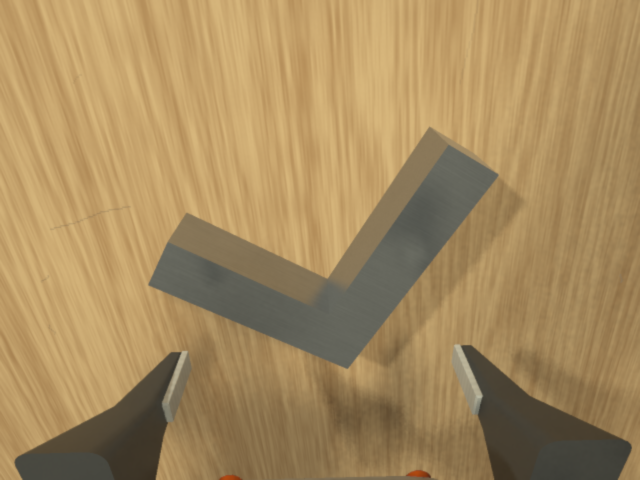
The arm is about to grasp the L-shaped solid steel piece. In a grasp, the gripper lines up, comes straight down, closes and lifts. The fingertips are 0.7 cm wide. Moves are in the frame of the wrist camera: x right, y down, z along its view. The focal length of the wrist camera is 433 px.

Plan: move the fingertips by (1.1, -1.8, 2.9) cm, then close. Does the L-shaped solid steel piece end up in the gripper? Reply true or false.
false
